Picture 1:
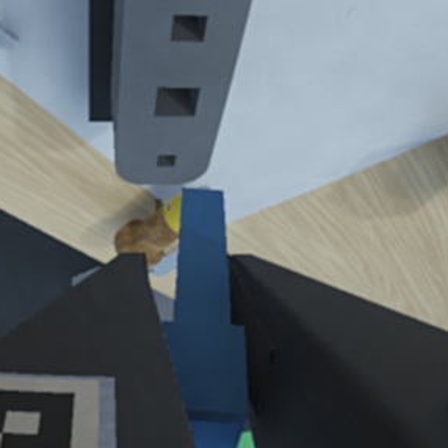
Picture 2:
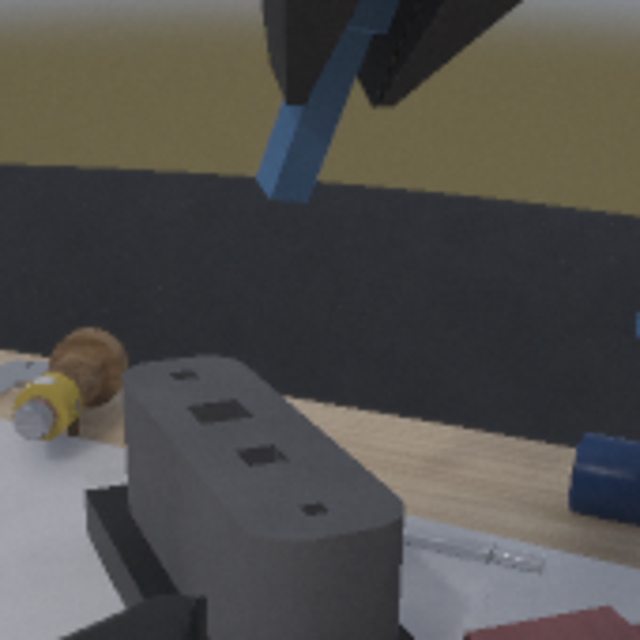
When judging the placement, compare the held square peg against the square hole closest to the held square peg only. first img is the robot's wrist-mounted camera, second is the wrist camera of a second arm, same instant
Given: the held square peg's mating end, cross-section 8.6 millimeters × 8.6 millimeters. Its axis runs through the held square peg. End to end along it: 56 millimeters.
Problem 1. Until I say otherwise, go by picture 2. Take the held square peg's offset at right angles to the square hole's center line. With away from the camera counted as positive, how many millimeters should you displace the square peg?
-1.6 mm
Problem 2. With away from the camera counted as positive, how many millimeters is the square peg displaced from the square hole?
1.6 mm
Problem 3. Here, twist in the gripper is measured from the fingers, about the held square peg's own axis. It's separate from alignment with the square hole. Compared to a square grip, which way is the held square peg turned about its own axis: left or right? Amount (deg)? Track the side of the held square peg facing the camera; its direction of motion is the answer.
right, 2°
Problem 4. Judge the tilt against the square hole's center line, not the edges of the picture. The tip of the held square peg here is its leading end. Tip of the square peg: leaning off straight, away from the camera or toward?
Away
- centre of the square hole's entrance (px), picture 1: x=188, y=28
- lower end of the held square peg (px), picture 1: x=201, y=206
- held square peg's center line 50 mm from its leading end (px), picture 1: x=197, y=406
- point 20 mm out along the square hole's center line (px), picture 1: x=199, y=79
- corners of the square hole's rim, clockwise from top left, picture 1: x=173, y=14, x=208, y=15, x=203, y=42, x=169, y=41
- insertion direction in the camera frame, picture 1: [-0.03, -0.83, 0.56]
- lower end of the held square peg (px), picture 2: x=281, y=190
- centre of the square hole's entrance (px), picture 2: x=262, y=455
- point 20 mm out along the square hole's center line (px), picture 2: x=261, y=367
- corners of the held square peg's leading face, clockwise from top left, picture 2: x=255, y=177, x=292, y=181, x=307, y=202, x=270, y=199
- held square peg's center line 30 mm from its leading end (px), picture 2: x=329, y=59
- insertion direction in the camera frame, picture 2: [-0.01, 0.91, 0.42]
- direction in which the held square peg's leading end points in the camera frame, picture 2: [-0.32, 0.70, 0.63]
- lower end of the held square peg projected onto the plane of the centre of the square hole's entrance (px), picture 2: x=281, y=452
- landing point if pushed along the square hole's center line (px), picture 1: x=172, y=28
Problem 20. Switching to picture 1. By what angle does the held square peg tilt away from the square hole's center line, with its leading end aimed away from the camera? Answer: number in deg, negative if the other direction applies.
25
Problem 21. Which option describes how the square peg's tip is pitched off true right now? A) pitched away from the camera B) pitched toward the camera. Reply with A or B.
A
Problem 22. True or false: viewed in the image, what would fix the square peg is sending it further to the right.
True
